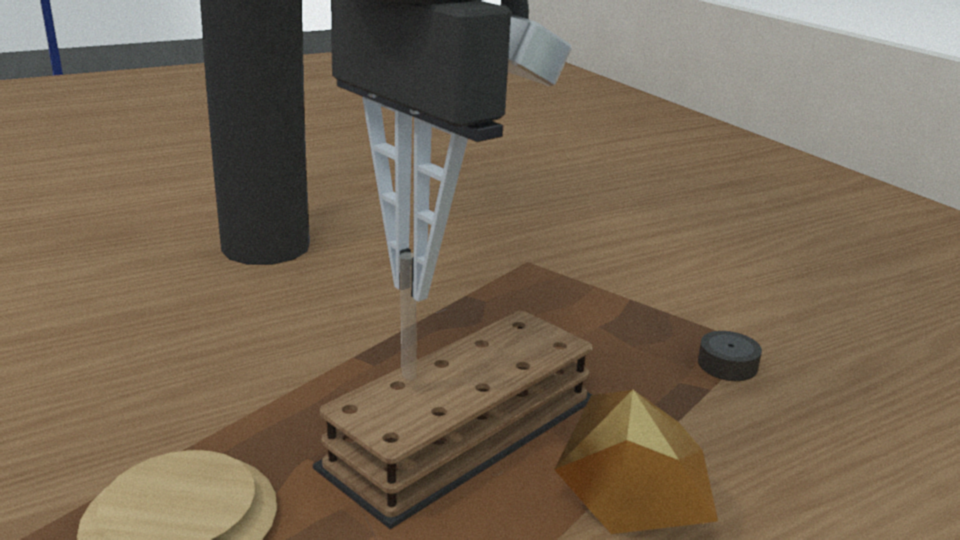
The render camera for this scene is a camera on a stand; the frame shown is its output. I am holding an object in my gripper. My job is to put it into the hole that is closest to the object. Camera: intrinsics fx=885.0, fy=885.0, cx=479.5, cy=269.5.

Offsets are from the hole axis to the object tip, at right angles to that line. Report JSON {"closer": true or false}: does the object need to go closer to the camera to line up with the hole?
{"closer": false}

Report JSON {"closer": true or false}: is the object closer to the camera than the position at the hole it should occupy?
{"closer": true}

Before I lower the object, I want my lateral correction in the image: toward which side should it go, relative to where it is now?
The left.
